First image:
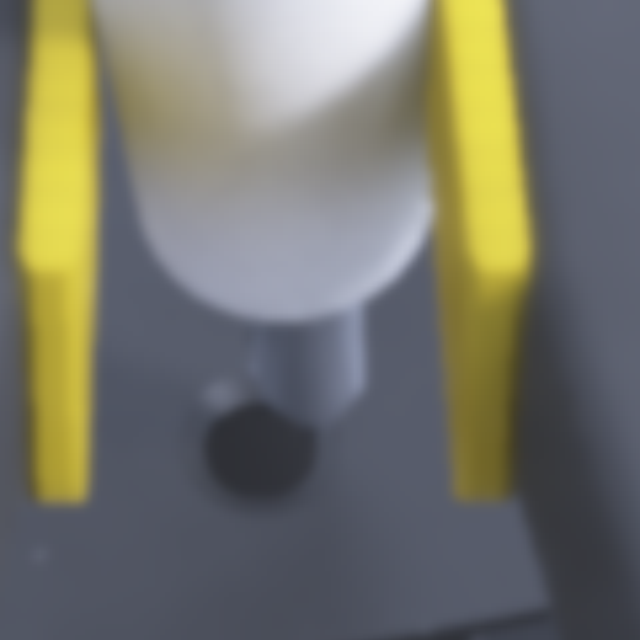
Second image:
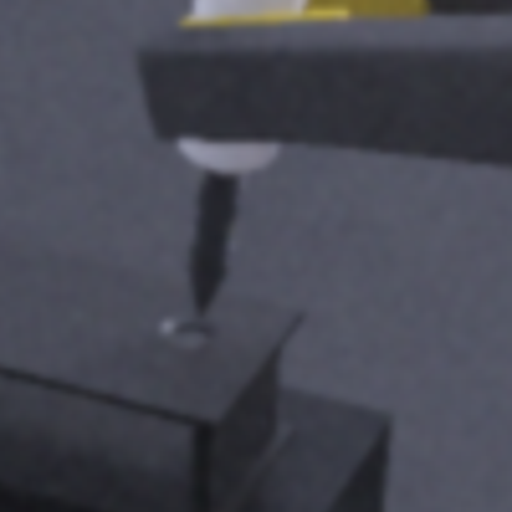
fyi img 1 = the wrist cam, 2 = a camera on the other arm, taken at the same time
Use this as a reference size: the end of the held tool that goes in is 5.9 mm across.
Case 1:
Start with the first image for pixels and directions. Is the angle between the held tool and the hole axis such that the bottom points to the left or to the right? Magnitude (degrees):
4° right

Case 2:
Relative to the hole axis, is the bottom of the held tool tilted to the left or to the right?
right

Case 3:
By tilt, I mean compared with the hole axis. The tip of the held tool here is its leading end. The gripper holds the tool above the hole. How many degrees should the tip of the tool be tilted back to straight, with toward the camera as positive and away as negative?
+10°

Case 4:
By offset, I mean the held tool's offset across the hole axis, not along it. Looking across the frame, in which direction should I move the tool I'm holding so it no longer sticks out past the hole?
To the left.
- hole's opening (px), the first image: (260, 443)
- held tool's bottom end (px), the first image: (318, 428)
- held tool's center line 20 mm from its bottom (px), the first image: (299, 282)
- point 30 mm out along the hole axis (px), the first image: (267, 122)
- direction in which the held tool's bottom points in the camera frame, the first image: [0.08, 0.45, 0.89]
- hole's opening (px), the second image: (189, 332)
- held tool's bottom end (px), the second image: (200, 316)
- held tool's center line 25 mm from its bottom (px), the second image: (221, 179)
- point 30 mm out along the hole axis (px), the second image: (193, 146)
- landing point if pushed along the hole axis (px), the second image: (200, 322)
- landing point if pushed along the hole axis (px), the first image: (317, 439)

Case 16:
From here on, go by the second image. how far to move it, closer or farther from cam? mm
closer, 2.7 mm

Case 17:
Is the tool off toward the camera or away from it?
away
